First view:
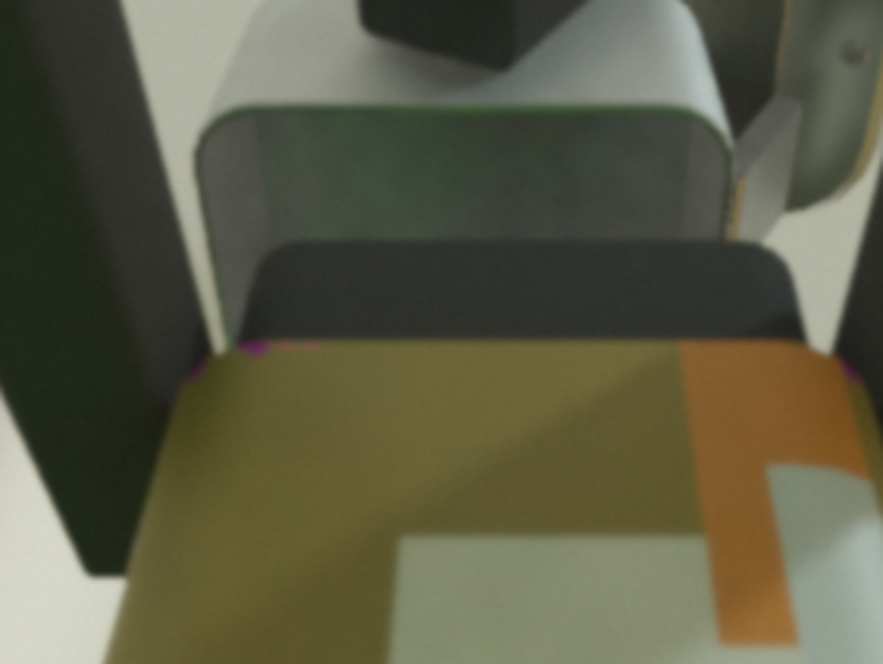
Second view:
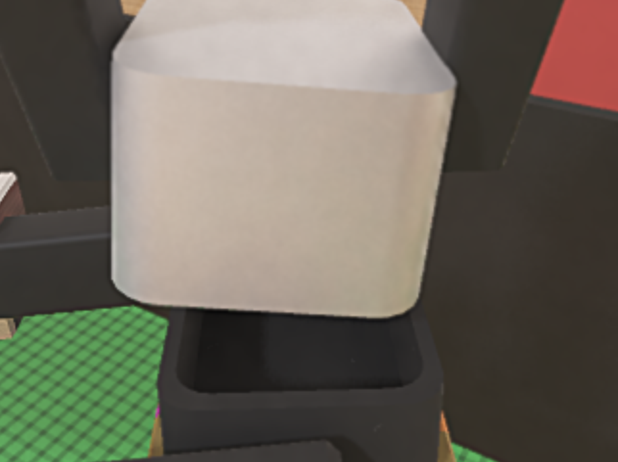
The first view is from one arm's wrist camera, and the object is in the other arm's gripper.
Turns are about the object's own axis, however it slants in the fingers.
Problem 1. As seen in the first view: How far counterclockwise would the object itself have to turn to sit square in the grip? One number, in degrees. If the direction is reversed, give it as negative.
0
